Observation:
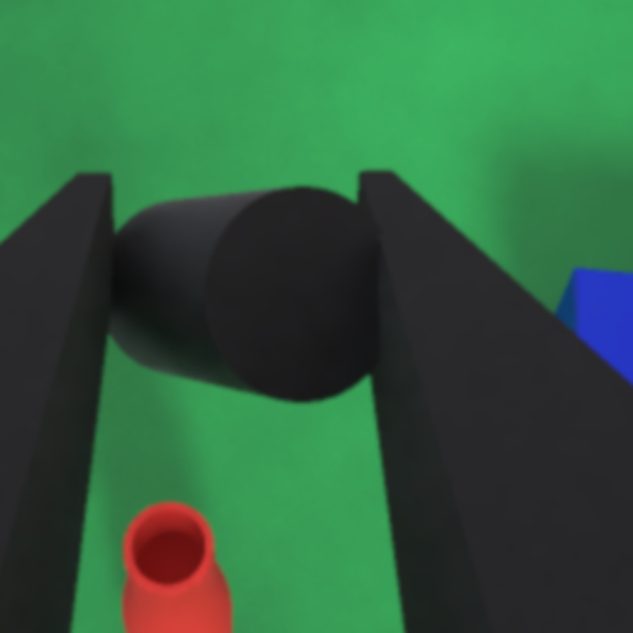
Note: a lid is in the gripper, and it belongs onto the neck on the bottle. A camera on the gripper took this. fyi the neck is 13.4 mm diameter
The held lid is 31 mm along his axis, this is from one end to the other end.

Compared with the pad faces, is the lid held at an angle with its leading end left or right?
left
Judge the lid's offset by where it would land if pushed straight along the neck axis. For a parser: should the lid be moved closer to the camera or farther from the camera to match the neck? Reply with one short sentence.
It should be moved closer to the camera.
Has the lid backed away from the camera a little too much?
Yes
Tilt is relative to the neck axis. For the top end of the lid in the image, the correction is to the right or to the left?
left
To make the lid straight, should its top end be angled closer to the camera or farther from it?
It should be angled farther from the camera.
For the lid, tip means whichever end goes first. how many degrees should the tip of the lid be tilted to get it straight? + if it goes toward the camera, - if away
+29°
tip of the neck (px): (168, 546)
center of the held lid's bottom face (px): (179, 286)
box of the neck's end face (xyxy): [123, 501, 213, 593]
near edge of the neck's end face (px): (173, 593)
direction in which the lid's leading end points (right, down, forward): [-0.37, 0.12, 0.92]
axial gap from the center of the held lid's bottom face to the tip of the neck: 85.4 mm
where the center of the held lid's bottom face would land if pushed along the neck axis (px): (199, 535)
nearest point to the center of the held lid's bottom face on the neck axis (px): (133, 301)
